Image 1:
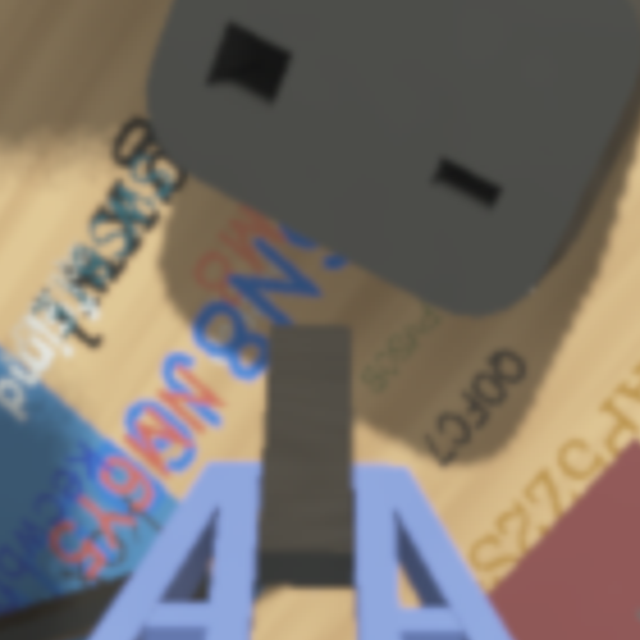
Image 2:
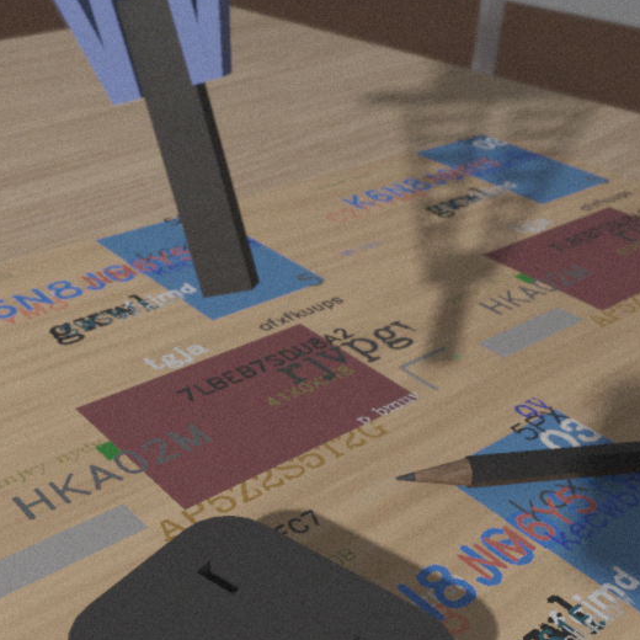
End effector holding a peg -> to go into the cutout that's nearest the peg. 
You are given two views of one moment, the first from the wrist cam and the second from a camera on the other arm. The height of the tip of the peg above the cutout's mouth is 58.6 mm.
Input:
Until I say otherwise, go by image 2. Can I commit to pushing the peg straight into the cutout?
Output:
No. Swing the peg's rear end 16° right and 13° towards the camera, pivoting on its tip. Twist it 20° clockwise, as seen from its rear end. Shift the peg 0.8 mm left and 3.2 mm towards the camera. Then push it straight in.

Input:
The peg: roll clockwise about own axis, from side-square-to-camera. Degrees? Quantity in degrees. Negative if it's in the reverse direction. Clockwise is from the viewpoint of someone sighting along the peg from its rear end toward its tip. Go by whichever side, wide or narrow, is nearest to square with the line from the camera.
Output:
24
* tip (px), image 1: x=310, y=341
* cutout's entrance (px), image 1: x=466, y=186
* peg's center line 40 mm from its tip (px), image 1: x=306, y=537
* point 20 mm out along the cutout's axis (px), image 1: x=420, y=222
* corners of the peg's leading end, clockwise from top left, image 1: x=269, y=323, x=351, y=325, x=350, y=358, x=269, y=356
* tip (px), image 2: x=231, y=290
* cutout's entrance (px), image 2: x=221, y=576
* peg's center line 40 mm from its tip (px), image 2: x=158, y=31
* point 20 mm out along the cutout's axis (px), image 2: x=222, y=493
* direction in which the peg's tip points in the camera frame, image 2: [0.25, 0.91, 0.32]
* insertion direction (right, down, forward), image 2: [-0.04, 0.85, 0.52]
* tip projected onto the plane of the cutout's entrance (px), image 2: x=226, y=564
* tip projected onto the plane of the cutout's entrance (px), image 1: x=466, y=211

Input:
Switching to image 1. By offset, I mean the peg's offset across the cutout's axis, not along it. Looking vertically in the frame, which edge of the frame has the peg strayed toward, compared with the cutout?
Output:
The bottom edge

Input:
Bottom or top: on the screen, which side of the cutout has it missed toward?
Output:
bottom

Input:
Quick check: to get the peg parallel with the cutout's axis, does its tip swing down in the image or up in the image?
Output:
down

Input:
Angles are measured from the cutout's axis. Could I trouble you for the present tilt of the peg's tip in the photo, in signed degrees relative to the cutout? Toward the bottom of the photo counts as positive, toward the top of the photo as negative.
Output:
-8°
